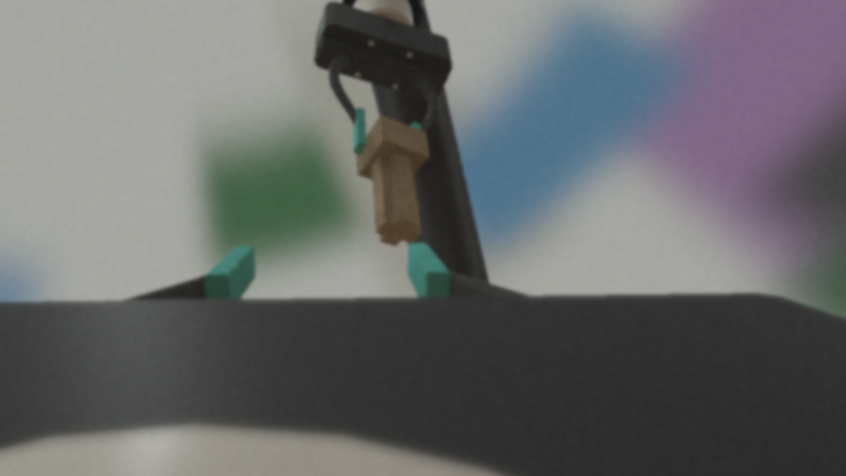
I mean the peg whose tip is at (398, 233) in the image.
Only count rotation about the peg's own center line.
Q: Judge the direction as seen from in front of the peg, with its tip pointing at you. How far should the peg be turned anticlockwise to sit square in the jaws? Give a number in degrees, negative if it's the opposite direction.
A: 7.5

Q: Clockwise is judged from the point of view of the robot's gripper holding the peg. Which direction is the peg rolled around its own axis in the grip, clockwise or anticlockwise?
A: Anticlockwise

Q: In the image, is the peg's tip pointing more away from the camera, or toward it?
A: Toward
